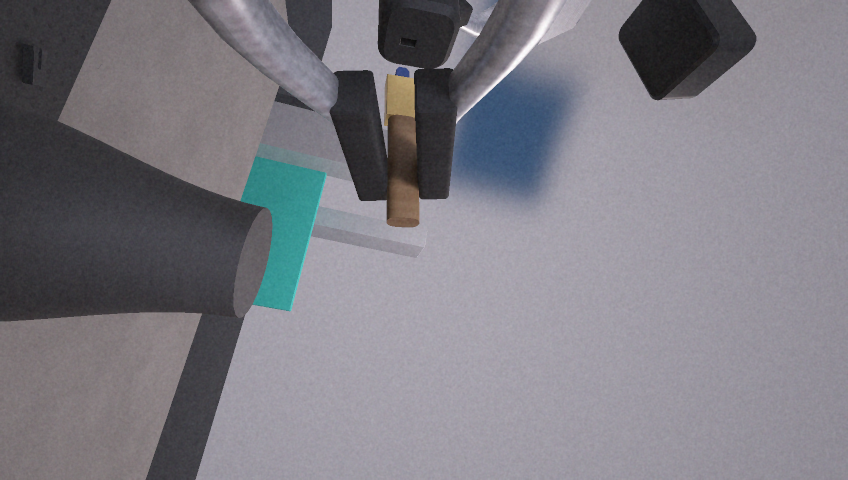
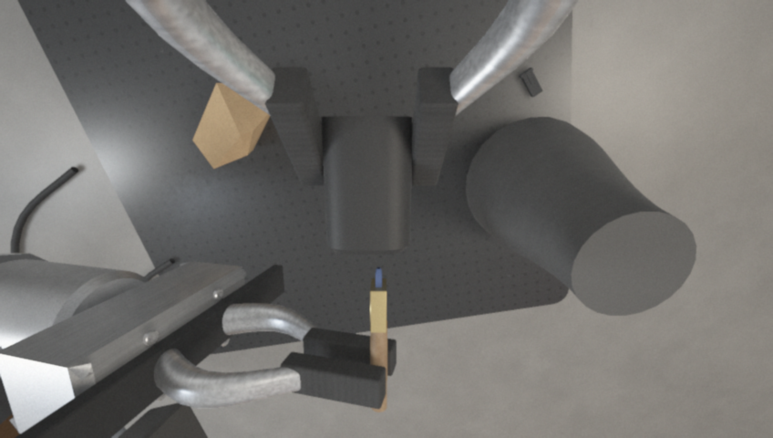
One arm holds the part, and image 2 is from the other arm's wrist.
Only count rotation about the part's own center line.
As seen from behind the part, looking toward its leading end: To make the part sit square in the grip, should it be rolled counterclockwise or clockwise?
Counterclockwise
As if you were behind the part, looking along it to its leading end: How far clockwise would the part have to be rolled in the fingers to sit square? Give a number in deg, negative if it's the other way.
-14
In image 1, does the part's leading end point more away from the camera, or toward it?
Away
